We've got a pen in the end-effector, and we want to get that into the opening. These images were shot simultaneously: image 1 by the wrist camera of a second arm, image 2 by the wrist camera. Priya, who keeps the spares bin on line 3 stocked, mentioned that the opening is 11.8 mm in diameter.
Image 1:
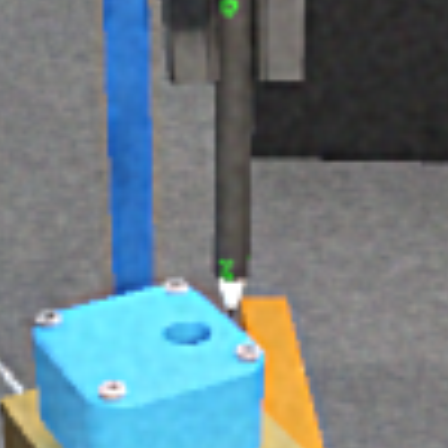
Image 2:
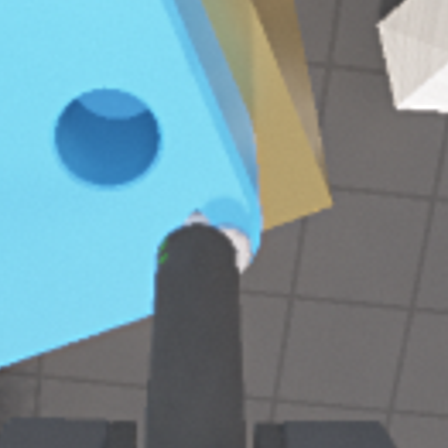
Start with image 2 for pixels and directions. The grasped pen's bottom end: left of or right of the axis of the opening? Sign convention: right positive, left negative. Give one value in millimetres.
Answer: 10.5
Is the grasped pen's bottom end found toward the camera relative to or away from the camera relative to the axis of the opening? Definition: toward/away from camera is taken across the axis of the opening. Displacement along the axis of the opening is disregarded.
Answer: away
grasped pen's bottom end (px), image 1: (231, 315)
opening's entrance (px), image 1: (187, 331)
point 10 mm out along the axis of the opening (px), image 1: (186, 295)
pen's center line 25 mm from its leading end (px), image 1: (232, 221)
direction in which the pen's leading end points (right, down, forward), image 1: [0.01, 0.80, 0.60]
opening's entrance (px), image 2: (106, 139)
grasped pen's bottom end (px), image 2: (197, 212)
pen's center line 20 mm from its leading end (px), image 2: (196, 300)
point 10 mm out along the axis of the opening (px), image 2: (101, 175)
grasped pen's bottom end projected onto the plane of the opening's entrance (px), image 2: (197, 186)
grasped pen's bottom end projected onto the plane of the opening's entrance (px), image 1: (230, 340)
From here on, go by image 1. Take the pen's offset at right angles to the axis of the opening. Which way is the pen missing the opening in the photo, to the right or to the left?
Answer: It's missing it to the right.
